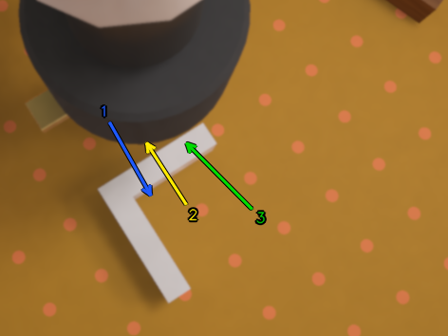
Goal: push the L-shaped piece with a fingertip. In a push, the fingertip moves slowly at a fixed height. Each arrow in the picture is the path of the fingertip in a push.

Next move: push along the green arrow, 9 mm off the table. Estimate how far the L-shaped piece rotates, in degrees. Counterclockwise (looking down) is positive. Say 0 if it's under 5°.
23
